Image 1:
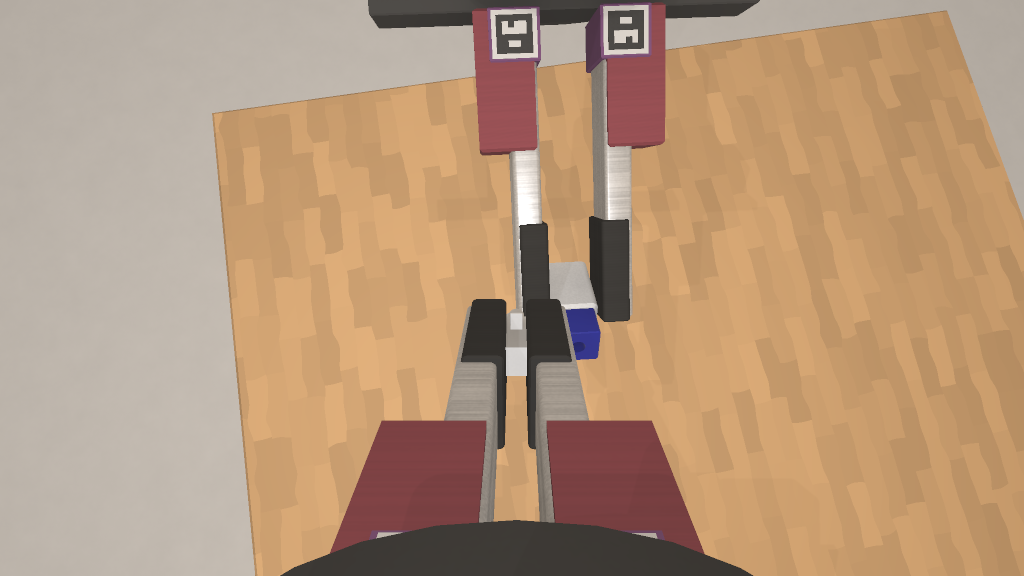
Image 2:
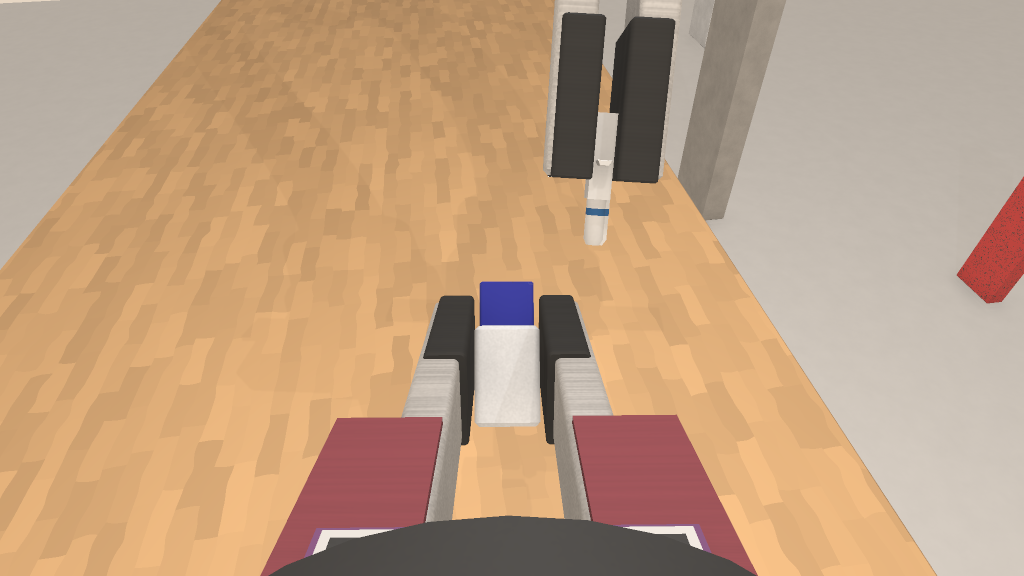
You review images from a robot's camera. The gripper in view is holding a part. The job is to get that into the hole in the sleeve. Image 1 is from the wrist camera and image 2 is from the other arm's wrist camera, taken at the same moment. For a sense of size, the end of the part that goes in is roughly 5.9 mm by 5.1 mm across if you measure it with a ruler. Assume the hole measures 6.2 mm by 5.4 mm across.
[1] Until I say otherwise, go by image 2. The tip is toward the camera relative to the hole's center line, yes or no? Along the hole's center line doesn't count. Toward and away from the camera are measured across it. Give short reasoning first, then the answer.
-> Image 2: tip at [592, 244], hole at [506, 284]
Image 1: tip at [516, 314], hole at [578, 347]
Let g be the gap along the axis, d the offset away from image 2's camera, and s the offset to the right in image 2
s ≈ 24.6 mm
In image 2 it looks 10.5 mm out along the axis: 0.99 g - 0.14 d + 0.01 s = 10.5
In image 1 it looks -14.6 mm out along the axis: 0.72 g + 0.66 d - 0.19 s = -14.6
Solving: g = 7.1 mm, d = -22.8 mm
=> yes
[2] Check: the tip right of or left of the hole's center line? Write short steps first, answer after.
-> Tip at [592, 244], hole at [506, 284]
Gap along the axis ≈ 7.2 mm
Pushed straight in, it lands at [593, 271]
Its miss has a component of 86.6 px right
Scale that way ≈ 3.52 px/mm
Offset = 86.6 / 3.52 = 24.6 mm
=> right
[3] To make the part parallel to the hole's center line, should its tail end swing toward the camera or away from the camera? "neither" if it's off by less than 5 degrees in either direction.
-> away
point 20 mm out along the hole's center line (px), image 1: [587, 389]
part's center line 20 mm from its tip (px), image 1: [516, 340]
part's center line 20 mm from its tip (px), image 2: [599, 167]
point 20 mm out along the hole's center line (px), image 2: [506, 220]
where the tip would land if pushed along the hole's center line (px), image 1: [514, 299]
